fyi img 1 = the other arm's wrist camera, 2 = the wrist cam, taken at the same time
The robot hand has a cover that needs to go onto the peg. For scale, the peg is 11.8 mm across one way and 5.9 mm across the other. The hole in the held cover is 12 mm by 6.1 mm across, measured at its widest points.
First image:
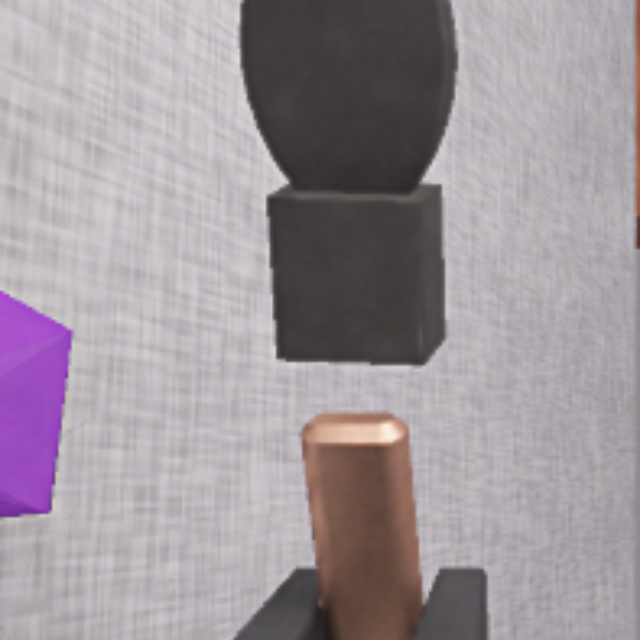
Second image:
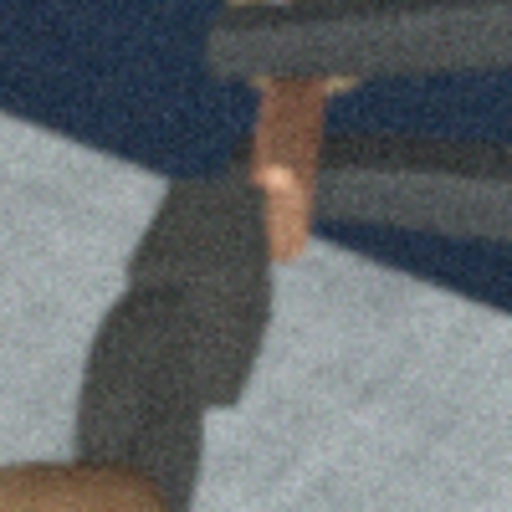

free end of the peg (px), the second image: (276, 223)
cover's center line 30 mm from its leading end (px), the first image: (351, 79)
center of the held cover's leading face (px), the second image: (222, 249)
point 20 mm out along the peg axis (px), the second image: (261, 320)
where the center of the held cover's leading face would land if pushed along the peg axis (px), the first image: (368, 397)
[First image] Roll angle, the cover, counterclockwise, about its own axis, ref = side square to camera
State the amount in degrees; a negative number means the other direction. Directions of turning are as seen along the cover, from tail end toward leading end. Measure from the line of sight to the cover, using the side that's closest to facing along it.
-17
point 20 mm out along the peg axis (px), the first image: (334, 246)
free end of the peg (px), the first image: (353, 418)
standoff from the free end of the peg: 6 mm
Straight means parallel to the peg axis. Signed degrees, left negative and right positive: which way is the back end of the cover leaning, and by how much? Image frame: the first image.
+3°
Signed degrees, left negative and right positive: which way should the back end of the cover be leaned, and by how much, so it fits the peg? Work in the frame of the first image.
-3°
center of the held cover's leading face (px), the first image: (363, 349)
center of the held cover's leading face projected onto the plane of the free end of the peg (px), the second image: (228, 222)
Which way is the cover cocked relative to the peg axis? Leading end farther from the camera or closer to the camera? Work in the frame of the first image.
closer
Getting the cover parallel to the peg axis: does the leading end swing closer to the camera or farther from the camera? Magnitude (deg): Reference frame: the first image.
farther, 6 degrees
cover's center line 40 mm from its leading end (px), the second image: (124, 466)
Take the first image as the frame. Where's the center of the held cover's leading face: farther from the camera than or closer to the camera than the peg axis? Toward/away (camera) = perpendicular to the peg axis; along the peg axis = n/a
farther
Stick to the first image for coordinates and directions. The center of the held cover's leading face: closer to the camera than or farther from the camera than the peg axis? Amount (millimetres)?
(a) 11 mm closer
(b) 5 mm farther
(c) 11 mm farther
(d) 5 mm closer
b
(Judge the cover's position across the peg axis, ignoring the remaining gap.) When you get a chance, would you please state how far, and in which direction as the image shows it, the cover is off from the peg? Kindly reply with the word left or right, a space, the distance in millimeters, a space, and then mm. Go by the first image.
right 2 mm
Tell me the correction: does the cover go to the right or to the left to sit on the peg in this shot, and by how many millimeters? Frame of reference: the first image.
To the left, 2 millimeters
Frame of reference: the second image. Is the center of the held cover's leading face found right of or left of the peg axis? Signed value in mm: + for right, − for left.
-5
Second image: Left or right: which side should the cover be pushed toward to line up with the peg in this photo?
right
